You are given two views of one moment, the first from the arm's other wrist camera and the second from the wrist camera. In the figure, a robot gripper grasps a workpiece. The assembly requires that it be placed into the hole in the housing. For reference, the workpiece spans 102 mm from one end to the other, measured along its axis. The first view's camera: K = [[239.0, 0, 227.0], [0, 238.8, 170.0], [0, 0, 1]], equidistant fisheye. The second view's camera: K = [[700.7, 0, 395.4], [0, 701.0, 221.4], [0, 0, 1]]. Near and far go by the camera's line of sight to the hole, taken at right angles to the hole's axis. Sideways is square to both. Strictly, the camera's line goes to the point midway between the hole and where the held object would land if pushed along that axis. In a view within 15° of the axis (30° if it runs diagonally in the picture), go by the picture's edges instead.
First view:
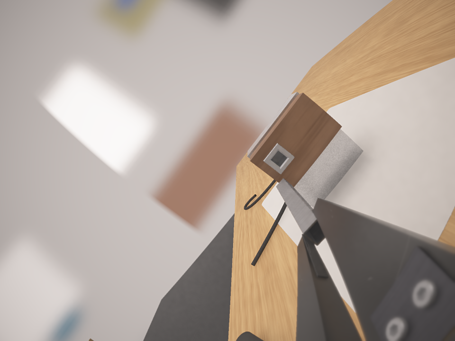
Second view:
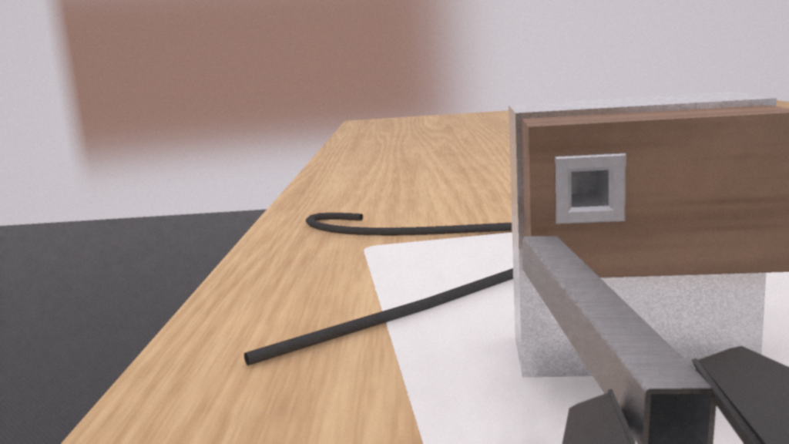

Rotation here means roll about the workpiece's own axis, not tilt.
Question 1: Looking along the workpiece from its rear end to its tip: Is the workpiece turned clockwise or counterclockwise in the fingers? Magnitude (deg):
24 degrees clockwise

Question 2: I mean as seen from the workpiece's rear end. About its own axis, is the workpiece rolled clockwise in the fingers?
yes

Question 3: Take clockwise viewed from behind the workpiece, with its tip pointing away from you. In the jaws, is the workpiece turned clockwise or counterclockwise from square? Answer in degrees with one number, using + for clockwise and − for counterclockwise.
24

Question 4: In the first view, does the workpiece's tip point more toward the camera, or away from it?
away

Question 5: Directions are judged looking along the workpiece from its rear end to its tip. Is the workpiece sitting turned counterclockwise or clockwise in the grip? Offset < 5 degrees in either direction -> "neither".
clockwise
